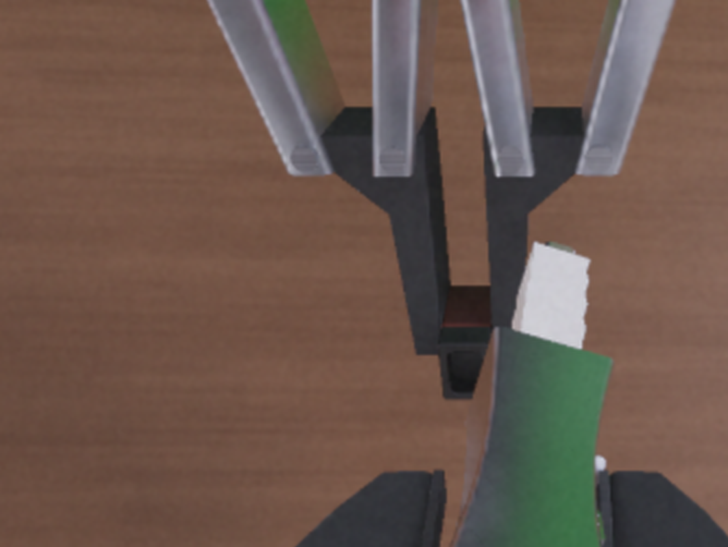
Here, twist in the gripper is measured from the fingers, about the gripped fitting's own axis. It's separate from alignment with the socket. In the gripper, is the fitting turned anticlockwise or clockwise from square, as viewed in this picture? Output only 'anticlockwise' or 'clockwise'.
clockwise
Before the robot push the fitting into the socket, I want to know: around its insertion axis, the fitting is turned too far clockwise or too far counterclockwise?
Too far clockwise
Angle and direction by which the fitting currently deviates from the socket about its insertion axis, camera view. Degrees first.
17.2° clockwise
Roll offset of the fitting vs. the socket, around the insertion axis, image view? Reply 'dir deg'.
cw 17.2
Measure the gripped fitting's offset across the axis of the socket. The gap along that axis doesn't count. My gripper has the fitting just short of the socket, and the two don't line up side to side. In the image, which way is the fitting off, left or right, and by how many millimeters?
Right, 14.5 mm
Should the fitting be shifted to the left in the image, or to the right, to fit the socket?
It should be shifted to the left.
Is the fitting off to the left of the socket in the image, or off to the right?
It's off to the right.
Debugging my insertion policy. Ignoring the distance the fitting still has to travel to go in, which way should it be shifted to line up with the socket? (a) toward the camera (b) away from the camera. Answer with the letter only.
b
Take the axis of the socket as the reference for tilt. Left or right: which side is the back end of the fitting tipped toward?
Left
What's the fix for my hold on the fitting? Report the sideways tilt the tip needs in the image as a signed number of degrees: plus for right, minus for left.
-3.1°
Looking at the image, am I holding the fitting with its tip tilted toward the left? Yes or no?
No
